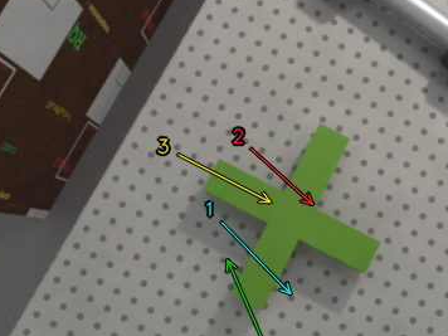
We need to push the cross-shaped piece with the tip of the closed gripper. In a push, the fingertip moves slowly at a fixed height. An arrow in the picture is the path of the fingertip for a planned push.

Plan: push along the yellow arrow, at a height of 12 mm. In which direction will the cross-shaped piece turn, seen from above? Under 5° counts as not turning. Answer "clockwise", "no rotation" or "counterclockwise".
no rotation
